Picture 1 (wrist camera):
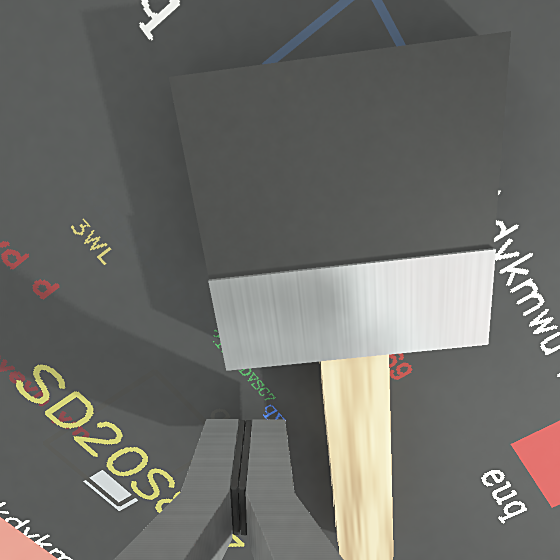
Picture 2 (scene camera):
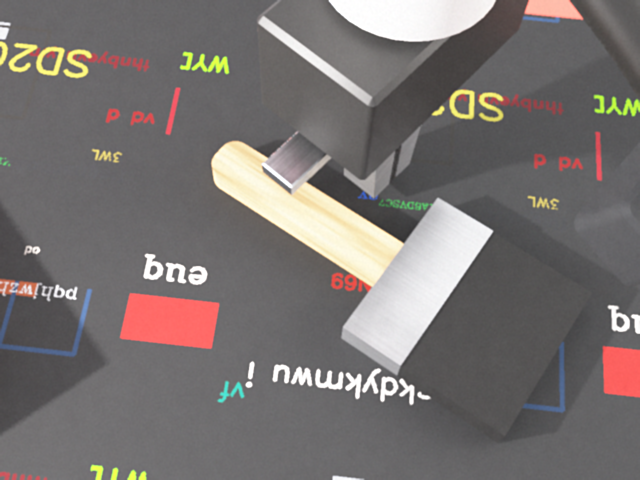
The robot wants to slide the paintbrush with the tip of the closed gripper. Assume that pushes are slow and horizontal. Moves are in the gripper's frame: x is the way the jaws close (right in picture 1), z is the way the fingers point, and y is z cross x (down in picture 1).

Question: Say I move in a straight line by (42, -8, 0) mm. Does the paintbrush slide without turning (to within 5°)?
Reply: No.

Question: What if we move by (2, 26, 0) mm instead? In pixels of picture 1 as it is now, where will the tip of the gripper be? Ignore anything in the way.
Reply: (255, 503)

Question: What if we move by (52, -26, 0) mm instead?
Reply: (431, 368)
